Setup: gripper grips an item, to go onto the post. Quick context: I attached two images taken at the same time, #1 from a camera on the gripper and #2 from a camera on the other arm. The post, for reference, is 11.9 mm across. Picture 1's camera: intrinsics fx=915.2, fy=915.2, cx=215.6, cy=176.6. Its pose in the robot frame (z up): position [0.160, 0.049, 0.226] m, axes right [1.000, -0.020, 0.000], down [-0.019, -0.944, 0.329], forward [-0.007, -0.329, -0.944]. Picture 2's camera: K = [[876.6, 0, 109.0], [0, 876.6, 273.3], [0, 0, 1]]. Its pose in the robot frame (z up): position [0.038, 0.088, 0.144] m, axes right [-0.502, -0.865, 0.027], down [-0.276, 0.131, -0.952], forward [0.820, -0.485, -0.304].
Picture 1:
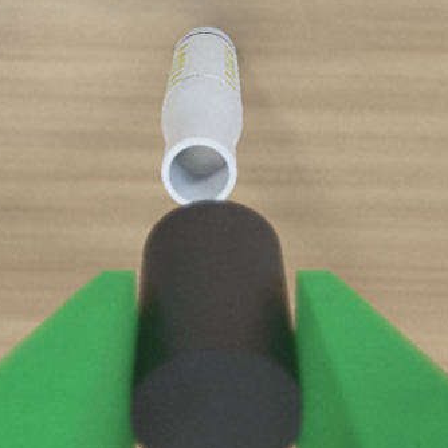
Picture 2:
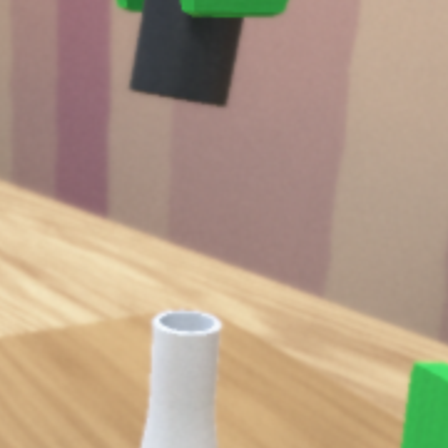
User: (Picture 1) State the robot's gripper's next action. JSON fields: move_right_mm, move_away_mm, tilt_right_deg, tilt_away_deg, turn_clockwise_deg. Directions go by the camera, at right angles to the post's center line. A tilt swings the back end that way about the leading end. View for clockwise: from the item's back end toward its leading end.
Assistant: {"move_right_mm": -2.2, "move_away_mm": 3.0, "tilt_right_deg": -2, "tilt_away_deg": -10, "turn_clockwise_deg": 0}
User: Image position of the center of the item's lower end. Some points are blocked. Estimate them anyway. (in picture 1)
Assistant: (212, 257)
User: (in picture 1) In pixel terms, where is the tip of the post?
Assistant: (199, 173)
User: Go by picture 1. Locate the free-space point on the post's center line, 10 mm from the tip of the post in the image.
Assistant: (197, 195)
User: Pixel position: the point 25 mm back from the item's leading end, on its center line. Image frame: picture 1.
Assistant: (217, 409)
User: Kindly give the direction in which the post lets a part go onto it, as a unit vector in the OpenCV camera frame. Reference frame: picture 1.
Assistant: [0.00, -0.33, 0.94]
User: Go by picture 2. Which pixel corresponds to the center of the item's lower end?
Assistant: (177, 99)
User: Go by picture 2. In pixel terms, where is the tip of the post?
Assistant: (187, 321)
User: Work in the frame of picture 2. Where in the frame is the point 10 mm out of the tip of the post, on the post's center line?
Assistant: (190, 267)
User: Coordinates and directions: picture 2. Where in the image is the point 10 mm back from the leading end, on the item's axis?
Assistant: (188, 37)
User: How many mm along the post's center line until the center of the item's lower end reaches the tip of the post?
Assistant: 38.6 mm
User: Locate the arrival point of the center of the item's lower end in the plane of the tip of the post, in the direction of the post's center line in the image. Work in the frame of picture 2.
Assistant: (166, 319)
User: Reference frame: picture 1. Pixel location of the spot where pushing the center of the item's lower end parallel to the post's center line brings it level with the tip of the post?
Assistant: (213, 156)
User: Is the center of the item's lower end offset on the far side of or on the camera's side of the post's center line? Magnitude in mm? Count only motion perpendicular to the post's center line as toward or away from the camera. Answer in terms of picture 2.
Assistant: far side, 0.2 mm
